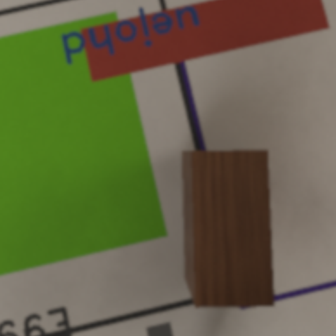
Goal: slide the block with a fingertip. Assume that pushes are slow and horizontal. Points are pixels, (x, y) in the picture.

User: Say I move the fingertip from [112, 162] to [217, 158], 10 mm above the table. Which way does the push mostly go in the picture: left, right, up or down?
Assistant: right

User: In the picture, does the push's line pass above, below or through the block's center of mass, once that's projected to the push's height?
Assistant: Above it

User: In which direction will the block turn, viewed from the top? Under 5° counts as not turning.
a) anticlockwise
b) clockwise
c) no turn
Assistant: b
